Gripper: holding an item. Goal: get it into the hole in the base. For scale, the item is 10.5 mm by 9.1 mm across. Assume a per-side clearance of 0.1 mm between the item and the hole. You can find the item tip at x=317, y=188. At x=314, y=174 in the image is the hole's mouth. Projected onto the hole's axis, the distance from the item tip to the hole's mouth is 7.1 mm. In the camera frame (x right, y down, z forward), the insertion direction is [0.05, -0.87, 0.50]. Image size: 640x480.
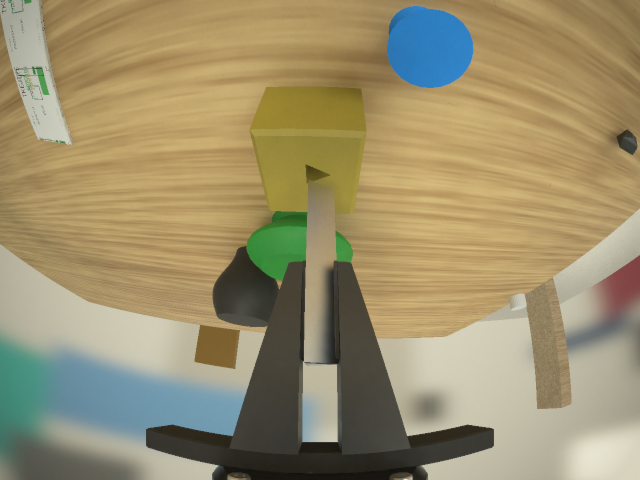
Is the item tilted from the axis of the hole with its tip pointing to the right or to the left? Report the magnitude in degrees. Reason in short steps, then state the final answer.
Tip at x=317, y=188
50 mm back along its center line: x=316, y=328
If it were straight, that would be at x=307, y=328
The difference has a component of 9.0 px to the right
At about 3.6 px/mm, that's 9.0 / 3.6 = 2.5 mm
Its rear end leans asin(2.5 / 50) = 3° that way, so its tip points to the left
=> 3° left

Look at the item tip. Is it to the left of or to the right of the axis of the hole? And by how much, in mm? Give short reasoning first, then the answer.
Tip at x=317, y=188, hole at x=314, y=174
Gap along the axis ≈ 7.1 mm
Pushed straight in, it lands at x=318, y=174
Its miss has a component of 3.9 px to the right
Scale that way ≈ 2.64 px/mm
Offset = 3.9 / 2.64 = 1.5 mm
=> 1.5 mm right

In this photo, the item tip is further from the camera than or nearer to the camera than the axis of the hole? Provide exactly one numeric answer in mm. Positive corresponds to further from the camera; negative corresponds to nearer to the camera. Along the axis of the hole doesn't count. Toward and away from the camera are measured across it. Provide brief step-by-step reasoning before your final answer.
Tip at x=317, y=188, hole at x=314, y=174
Gap along the axis ≈ 7.1 mm
Pushed straight in, it lands at x=318, y=174
Its miss has a component of 0.2 px nearer to the camera
Scale that way ≈ 1.8 px/mm
Offset = 0.2 / 1.8 = 0.1 mm
=> -0.1

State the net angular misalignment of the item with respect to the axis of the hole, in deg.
3
